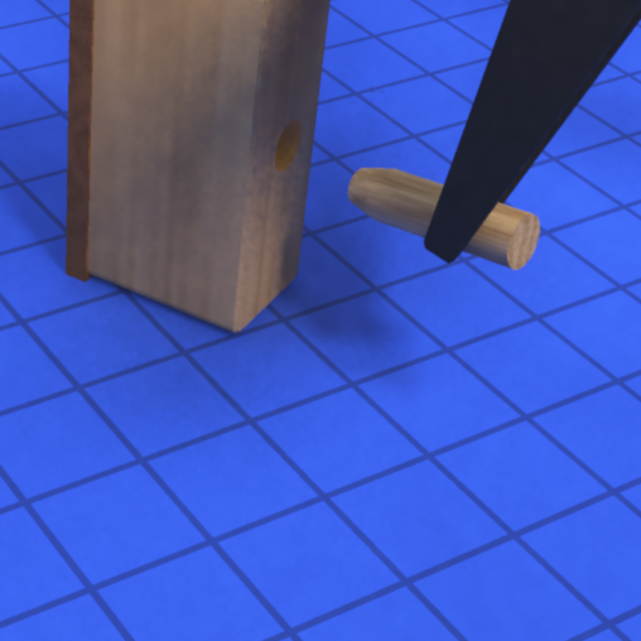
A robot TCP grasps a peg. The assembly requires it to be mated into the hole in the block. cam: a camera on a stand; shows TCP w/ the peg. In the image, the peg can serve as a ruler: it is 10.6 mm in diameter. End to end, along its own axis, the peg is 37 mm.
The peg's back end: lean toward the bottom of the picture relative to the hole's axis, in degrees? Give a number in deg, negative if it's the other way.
-1
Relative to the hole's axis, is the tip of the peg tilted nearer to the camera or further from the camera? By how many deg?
13 deg further
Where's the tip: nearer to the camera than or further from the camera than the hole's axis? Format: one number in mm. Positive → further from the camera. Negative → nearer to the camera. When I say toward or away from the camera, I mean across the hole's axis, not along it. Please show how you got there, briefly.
Tip at [359, 185], hole at [288, 145]
Gap along the axis ≈ 19.0 mm
Pushed straight in, it lands at [274, 155]
Its miss has a component of 10.0 px nearer to the camera
Scale that way ≈ 1.89 px/mm
Offset = 10.0 / 1.89 = 5.3 mm
Answer: -5.3
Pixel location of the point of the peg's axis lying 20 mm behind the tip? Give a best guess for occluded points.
[444, 215]
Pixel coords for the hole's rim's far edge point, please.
[298, 148]
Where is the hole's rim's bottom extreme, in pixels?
[279, 171]
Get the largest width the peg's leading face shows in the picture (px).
37
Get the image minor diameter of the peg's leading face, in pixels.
20
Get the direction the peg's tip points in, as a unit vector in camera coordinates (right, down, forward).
[-0.72, -0.33, 0.60]
